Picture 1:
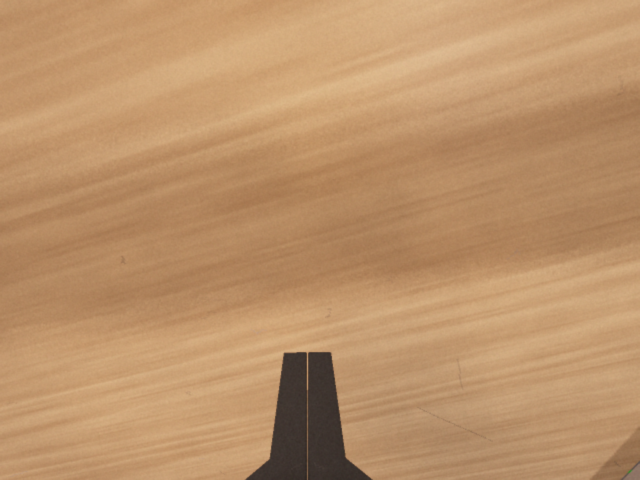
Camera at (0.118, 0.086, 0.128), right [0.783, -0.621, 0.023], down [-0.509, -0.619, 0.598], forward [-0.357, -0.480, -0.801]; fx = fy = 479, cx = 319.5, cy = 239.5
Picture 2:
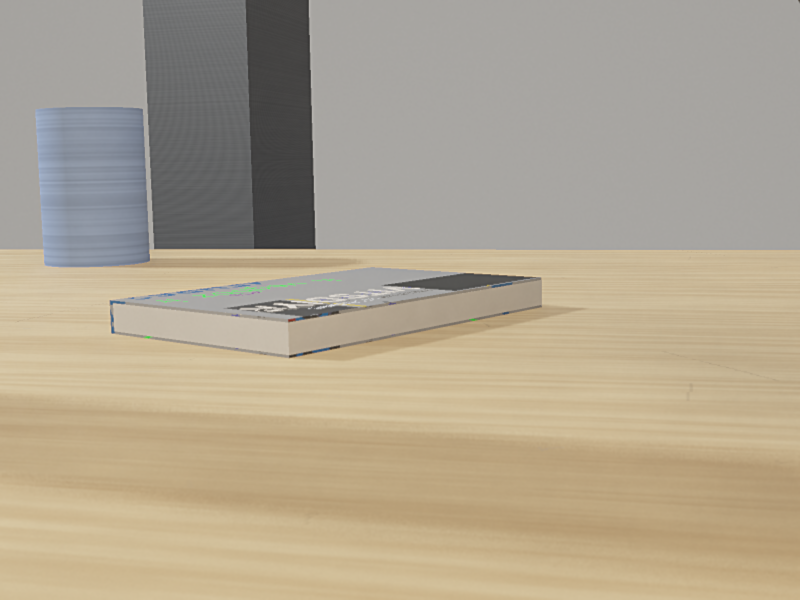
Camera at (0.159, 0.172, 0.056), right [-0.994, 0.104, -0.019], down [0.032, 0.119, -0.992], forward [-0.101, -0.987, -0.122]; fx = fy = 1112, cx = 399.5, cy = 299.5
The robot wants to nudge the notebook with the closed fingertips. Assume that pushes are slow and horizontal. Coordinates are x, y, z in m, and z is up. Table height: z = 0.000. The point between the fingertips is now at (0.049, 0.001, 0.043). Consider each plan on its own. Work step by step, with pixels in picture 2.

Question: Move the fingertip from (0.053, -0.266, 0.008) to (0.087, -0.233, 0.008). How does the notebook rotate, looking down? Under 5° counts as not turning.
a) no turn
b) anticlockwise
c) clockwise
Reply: Center of mass: (338, 303)
Path: (549, 282) to (481, 293)
Looking along the push, its line passes 0.036 m left of the center of mass.
Pushing on the left turns it clockwise.
Answer: c

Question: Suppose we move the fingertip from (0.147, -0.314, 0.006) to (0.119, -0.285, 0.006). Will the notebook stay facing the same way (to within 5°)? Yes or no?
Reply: Center of mass: (338, 303)
Path: (314, 279) to (383, 284)
Looking along the push, its line passes 0.053 m left of the center of mass.
Pushing on the left turns it clockwise.
Answer: No

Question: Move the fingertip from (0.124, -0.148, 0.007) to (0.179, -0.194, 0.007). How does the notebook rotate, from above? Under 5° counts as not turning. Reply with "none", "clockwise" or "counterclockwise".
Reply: Center of mass: (338, 303)
Path: (410, 333) to (228, 318)
Looking along the push, its line passes 0.053 m left of the center of mass.
Pushing on the left turns it clockwise.
Answer: clockwise

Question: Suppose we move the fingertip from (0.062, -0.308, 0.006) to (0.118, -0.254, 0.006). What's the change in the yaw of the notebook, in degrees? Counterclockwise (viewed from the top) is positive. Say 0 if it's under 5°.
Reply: Center of mass: (338, 303)
Path: (507, 276) to (393, 293)
Looking along the push, its line passes 0.001 m right of the center of mass.
That leaves almost no lever to turn it.
Answer: 0

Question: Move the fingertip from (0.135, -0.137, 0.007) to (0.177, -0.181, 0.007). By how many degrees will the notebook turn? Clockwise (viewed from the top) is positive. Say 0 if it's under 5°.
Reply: Center of mass: (338, 303)
Path: (376, 340) to (230, 323)
Looking along the push, its line passes 0.061 m left of the center of mass.
Pushing on the left turns it clockwise.
Answer: 21

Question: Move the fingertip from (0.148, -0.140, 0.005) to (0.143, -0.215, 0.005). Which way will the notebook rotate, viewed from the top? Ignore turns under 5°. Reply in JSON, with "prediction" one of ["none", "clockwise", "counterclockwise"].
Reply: Center of mass: (338, 303)
Path: (329, 345) to (332, 310)
Looking along the push, its line passes 0.002 m left of the center of mass.
The fingertip meets that side 47° from head-on, so it slides along it, and the force ends up left of the center of mass.
That turns it clockwise.
Answer: {"prediction": "clockwise"}

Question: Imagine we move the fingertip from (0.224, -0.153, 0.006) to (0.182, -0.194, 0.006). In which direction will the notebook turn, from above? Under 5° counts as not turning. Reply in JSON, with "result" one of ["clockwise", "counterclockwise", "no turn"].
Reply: Center of mass: (338, 303)
Path: (62, 347) to (219, 322)
Looking along the push, its line passes 0.001 m left of the center of mass.
That leaves almost no lever to turn it.
Answer: {"result": "no turn"}
